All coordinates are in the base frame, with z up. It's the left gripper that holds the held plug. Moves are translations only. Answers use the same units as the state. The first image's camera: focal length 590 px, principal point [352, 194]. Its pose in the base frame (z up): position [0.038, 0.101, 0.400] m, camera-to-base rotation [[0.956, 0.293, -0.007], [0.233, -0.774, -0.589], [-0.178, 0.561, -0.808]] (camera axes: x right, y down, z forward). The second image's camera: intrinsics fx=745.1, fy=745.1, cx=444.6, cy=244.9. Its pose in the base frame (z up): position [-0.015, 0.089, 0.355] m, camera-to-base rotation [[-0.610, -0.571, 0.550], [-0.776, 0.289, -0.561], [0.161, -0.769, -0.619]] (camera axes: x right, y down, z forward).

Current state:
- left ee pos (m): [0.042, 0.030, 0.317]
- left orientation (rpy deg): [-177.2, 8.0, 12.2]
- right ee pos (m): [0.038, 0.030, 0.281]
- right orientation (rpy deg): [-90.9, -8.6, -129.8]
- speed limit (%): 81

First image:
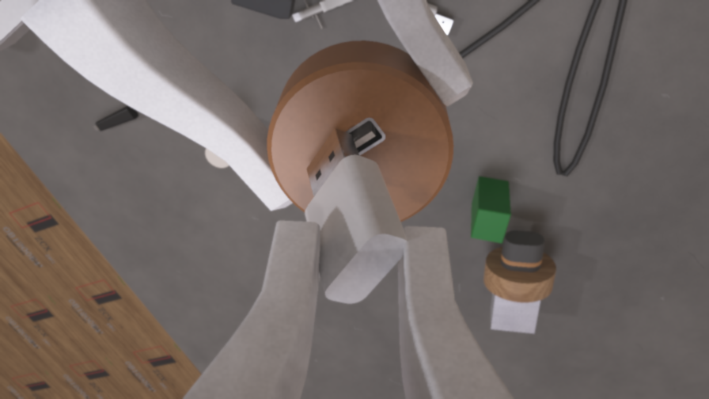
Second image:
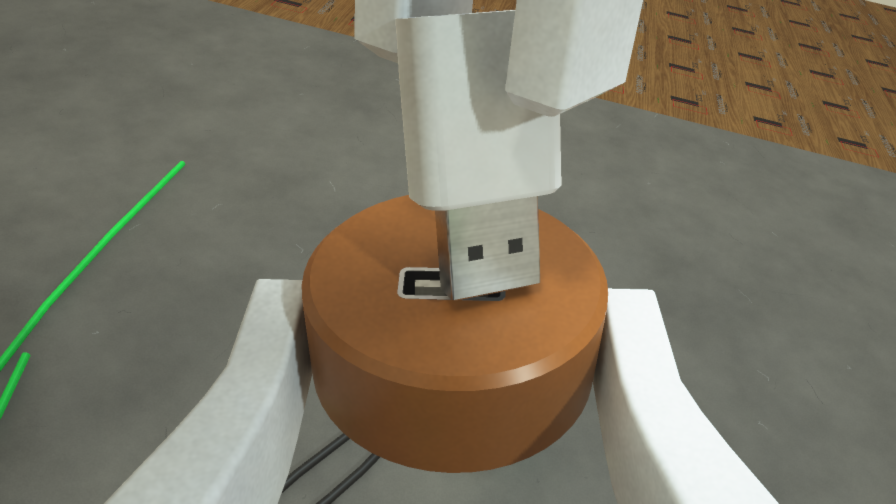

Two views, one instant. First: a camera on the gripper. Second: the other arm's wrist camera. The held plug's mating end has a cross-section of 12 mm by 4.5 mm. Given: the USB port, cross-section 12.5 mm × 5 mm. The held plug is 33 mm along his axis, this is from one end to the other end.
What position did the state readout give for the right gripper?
[0.038, 0.030, 0.281]

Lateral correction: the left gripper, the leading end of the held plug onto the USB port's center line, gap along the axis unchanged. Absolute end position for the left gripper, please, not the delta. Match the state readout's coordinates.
[0.047, 0.033, 0.316]
